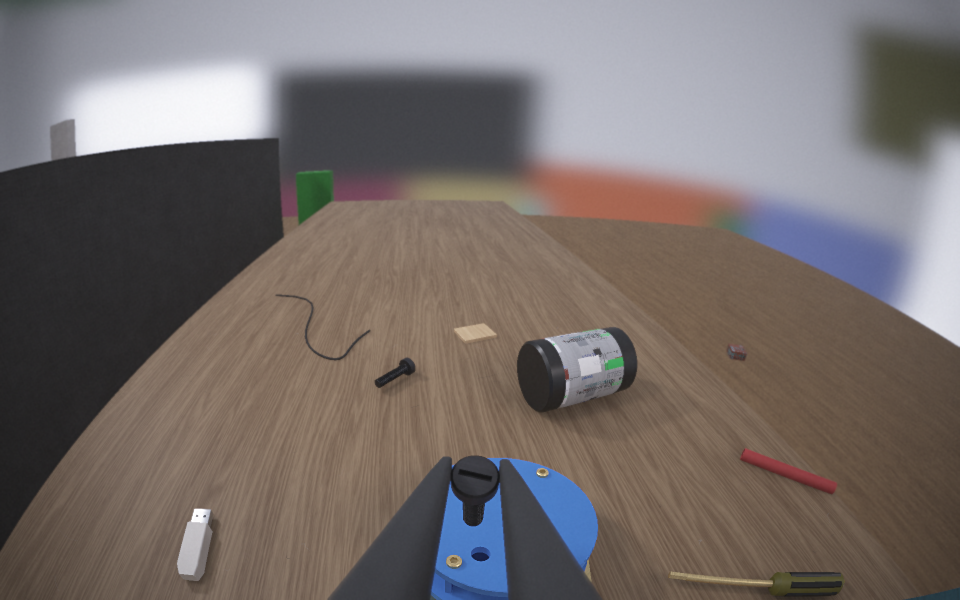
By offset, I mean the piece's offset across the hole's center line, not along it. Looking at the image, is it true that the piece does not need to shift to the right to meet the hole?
No
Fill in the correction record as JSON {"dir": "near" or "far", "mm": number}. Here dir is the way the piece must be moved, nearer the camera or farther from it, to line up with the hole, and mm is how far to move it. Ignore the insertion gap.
{"dir": "far", "mm": 3.7}
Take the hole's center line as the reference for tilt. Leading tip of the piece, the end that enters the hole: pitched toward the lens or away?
Away
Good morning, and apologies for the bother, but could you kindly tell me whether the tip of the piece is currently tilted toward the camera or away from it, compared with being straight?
Away
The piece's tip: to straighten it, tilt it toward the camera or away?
Toward, by 23°.
